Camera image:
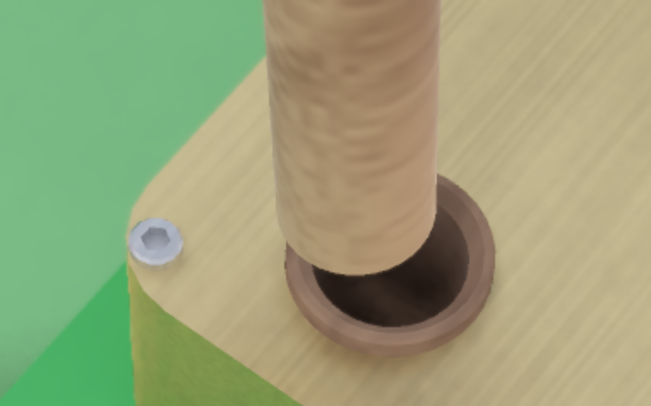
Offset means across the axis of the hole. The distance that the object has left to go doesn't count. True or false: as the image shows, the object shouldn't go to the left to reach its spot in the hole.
True
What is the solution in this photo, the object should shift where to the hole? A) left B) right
B
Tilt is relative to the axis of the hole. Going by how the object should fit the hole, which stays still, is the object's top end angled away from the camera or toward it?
The top end is angled 2 degrees away from the camera.
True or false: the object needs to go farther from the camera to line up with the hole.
True
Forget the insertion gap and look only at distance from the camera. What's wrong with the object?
Too close to the camera.
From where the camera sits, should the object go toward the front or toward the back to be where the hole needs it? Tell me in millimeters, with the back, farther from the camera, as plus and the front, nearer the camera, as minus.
+3.5 mm
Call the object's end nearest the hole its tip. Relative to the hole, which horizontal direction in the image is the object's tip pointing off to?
Right
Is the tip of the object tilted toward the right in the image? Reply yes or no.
yes
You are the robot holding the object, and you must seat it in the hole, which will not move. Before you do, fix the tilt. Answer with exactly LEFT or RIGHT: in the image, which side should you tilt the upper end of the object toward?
RIGHT
